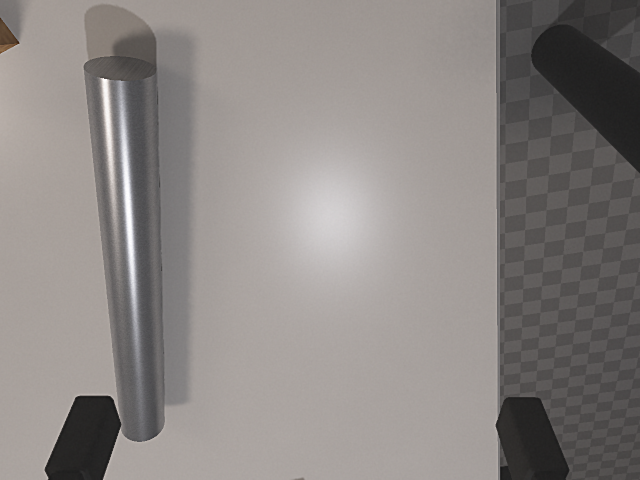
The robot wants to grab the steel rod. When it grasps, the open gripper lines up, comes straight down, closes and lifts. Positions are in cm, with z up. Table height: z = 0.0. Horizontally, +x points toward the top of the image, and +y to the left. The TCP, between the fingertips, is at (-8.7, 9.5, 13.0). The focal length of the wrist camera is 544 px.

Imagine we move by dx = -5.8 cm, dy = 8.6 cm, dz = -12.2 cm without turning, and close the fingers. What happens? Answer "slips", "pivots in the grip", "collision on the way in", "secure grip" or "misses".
secure grip

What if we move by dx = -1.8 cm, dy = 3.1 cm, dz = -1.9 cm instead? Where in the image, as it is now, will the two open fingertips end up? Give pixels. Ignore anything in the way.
(44, 394) and (364, 396)

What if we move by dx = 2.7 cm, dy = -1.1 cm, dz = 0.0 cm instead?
(141, 332) and (572, 334)

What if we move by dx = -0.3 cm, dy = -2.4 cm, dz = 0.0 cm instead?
(218, 417) and (592, 418)
